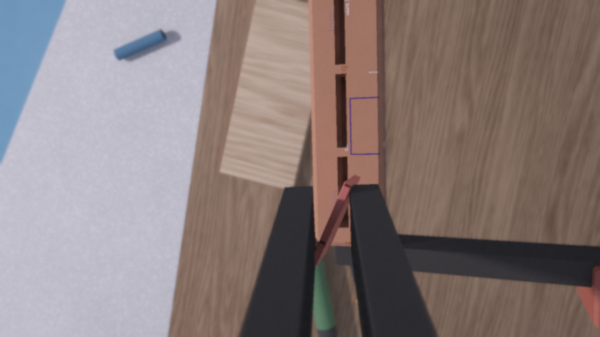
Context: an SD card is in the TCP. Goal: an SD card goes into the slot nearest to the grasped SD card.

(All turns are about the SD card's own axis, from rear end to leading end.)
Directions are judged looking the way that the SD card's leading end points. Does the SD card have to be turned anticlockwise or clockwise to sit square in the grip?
anticlockwise
